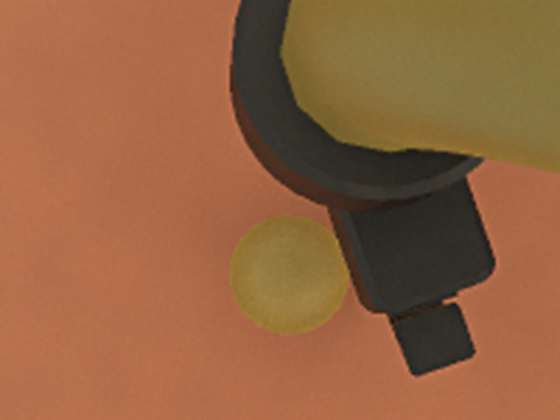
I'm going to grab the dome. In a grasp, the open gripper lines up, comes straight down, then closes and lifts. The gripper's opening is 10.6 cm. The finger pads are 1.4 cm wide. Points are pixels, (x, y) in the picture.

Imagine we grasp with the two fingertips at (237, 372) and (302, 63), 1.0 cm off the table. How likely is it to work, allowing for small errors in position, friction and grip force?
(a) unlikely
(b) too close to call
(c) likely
b
